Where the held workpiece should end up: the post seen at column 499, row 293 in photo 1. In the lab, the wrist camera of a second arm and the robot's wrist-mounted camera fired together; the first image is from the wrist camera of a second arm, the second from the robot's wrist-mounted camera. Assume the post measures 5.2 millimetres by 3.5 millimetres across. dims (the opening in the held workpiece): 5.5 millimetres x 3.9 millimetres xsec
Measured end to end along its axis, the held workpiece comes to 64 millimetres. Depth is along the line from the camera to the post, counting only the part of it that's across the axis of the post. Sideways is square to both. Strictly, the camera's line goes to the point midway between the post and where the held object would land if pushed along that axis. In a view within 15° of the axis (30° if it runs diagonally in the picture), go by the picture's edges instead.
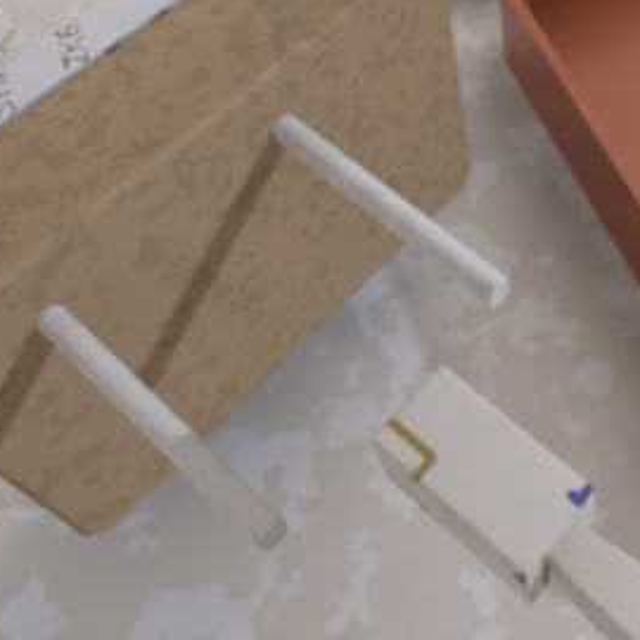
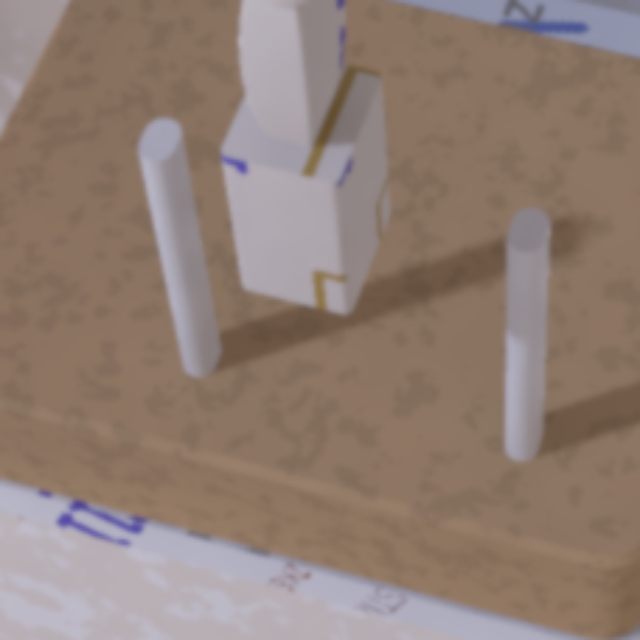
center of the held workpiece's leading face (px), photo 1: (413,421)
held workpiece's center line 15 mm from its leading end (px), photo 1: (521,513)
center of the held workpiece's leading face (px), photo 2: (317,250)
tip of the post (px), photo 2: (159,139)
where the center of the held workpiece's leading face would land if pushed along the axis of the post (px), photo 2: (322,293)
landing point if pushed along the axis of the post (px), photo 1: (366,380)
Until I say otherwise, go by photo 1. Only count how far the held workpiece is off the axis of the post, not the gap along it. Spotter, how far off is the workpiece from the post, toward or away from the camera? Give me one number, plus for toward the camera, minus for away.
+17 mm
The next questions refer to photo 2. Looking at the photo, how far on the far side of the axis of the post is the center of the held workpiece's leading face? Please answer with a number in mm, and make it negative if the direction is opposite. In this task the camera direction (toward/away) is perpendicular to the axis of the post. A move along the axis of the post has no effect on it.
-20
